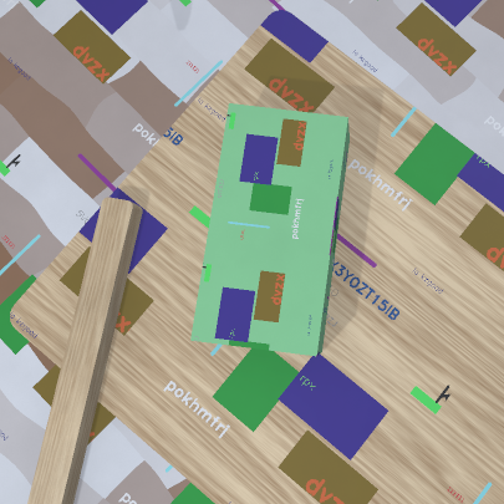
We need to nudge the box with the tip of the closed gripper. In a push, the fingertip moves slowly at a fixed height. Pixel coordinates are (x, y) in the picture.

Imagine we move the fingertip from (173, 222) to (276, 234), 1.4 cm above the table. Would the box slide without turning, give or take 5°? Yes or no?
Yes
